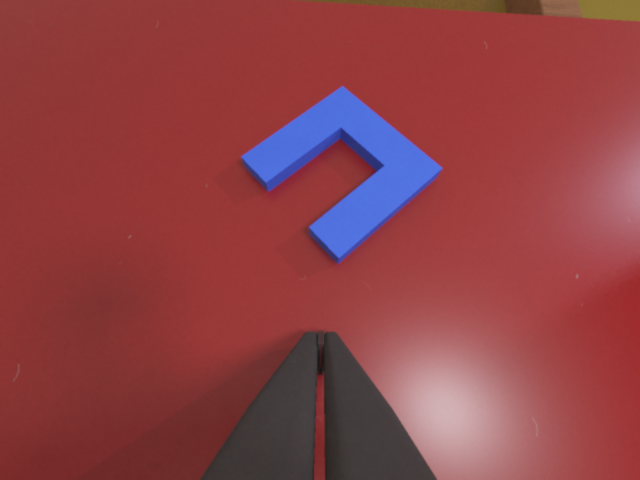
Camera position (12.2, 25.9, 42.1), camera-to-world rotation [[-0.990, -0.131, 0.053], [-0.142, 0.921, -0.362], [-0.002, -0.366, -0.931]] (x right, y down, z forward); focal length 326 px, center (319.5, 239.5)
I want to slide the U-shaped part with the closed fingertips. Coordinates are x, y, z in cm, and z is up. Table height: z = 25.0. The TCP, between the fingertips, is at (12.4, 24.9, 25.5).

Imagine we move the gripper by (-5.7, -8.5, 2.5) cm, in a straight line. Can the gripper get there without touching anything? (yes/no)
yes

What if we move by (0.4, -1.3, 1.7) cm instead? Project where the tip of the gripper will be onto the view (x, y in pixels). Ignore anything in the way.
(315, 309)

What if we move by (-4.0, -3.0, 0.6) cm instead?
(409, 293)
